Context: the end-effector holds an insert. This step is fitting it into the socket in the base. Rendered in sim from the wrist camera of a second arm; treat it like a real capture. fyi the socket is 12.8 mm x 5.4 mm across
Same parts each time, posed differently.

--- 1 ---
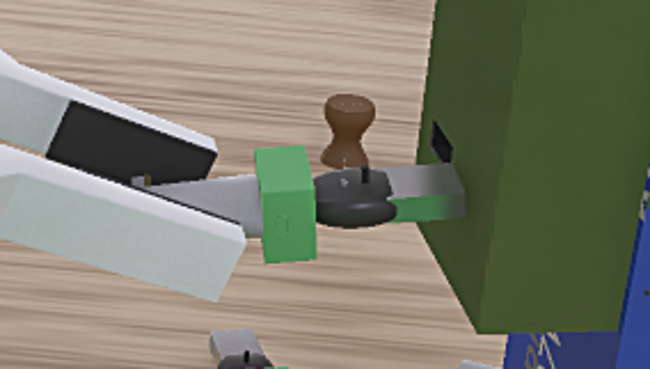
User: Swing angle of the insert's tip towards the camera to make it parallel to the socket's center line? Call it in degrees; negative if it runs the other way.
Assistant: -8
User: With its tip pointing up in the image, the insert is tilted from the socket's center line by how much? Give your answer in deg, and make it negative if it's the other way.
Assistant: 4
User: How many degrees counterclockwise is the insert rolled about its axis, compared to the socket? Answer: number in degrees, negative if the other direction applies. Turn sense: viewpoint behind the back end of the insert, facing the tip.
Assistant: 0
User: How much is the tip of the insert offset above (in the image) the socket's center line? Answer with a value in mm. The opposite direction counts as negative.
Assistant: -8.0
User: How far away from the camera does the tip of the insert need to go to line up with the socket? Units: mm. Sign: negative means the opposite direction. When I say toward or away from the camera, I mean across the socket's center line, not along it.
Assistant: 13.4
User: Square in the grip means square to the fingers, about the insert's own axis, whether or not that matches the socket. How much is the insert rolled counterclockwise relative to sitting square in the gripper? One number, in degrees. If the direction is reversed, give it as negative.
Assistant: 0
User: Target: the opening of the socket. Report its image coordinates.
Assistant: (441, 147)
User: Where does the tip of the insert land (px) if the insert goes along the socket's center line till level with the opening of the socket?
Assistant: (463, 189)

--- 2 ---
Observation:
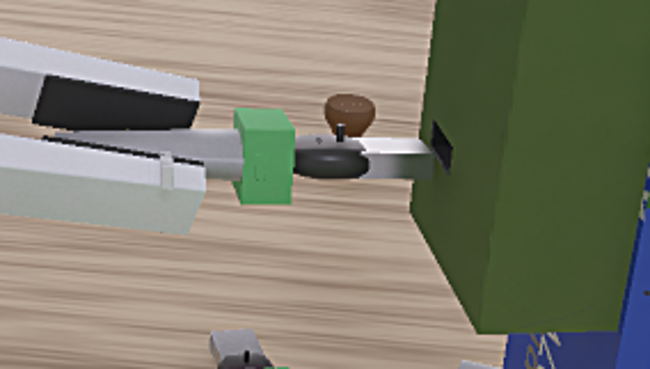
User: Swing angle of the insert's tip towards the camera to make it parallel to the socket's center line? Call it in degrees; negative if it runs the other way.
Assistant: -3
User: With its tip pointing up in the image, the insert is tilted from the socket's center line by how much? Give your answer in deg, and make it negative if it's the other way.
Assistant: -1
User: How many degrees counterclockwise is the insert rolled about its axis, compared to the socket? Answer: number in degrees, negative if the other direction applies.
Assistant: 11
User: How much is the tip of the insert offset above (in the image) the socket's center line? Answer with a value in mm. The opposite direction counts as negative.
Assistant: -2.3
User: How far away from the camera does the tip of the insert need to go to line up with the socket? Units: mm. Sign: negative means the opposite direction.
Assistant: -1.0
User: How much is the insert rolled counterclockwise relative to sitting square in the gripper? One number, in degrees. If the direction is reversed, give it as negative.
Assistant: 31
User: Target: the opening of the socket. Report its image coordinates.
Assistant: (441, 147)
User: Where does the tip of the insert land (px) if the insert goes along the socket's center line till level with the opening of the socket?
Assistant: (439, 158)
